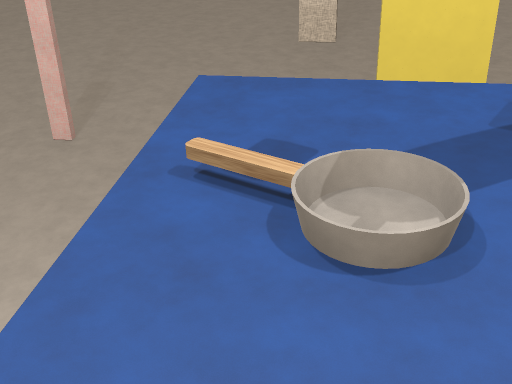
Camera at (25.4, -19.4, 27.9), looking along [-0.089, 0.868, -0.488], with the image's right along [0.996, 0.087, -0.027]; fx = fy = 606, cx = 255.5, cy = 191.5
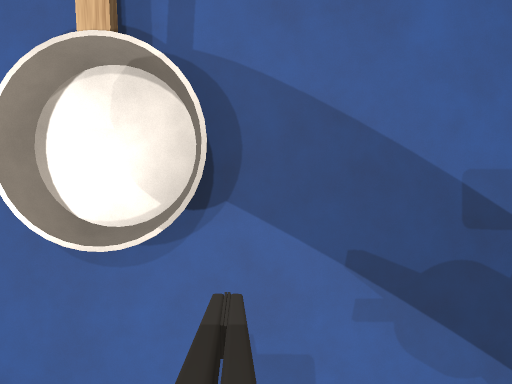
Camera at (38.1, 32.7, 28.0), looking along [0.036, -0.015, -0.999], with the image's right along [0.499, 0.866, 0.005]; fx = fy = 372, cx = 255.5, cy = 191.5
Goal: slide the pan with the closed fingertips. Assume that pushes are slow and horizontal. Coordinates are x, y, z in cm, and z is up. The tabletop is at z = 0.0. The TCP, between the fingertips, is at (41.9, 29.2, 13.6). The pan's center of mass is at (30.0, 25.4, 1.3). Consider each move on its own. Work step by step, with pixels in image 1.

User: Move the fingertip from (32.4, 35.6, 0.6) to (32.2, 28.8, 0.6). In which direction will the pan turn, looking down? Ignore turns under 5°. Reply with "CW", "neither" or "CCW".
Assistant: Center of mass: (364, 208)
Path: (381, 162) to (385, 196)
Looking along the push, its line passes 2.0 cm left of the center of mass.
Pushing on the left turns it clockwise.
Answer: CW

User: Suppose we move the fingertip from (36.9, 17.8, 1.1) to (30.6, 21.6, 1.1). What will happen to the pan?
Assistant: Center of mass: (364, 208)
Path: (466, 265) to (374, 234)
Looking along the push, its line passes 3.0 cm left of the center of mass.
Pushing on the left turns it clockwise.
Answer: It slides, and turns clockwise by about 10° (seen from above).

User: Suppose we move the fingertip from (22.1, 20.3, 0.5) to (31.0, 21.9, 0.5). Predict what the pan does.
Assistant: Center of mass: (364, 208)
Path: (267, 247) to (378, 238)
Looking along the push, its line passes 3.6 cm right of the center of mass.
Pushing on the right turns it counterclockwise.
Answer: It slides, and turns counterclockwise by about 40° (seen from above).
